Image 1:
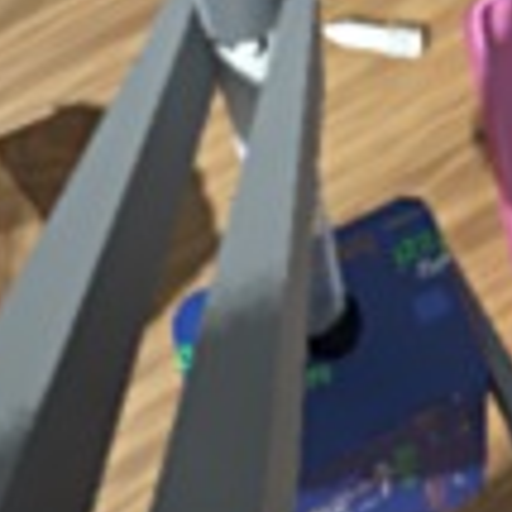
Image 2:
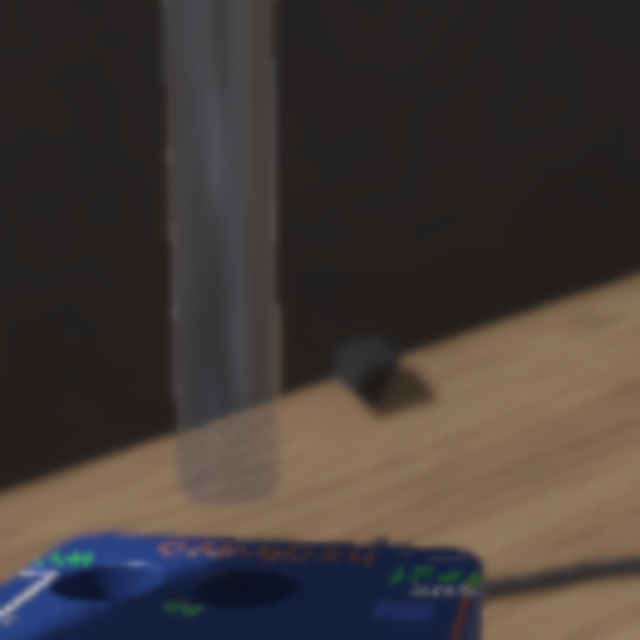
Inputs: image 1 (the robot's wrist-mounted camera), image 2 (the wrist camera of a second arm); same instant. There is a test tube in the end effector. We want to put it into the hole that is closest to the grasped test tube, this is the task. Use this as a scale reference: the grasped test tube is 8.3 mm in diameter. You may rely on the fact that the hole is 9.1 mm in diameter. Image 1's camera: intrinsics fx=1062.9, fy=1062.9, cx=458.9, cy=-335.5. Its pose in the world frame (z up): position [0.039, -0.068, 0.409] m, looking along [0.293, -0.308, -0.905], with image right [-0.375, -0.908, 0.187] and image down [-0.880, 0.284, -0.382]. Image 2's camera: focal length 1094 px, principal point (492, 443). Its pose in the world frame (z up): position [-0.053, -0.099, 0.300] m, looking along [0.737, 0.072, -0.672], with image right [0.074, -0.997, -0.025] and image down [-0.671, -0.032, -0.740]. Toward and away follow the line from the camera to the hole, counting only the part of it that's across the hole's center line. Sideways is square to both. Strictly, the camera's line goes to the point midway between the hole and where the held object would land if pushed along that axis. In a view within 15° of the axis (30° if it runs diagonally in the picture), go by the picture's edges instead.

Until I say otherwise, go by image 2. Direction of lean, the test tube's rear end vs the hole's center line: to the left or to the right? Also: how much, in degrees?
1 degree right
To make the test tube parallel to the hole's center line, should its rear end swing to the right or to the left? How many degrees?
1 degree left
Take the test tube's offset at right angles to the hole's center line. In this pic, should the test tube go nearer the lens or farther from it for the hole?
Nearer
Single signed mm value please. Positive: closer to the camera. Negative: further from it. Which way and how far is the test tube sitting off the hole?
-1.2
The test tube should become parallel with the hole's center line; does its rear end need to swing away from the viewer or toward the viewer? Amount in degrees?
1 degree toward
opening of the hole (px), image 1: (330, 324)
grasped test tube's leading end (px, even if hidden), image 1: (314, 303)
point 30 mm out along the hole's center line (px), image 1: (308, 244)
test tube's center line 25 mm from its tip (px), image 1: (296, 227)
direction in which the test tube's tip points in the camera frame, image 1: [0.00, 0.77, 0.64]
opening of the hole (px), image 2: (246, 586)
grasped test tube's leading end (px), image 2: (229, 493)
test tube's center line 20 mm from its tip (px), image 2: (224, 256)
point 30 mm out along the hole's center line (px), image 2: (230, 234)
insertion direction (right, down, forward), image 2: [-0.01, 0.97, 0.25]
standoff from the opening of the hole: 8.1 mm
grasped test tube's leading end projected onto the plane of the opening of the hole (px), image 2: (233, 582)
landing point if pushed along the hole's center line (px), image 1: (319, 323)
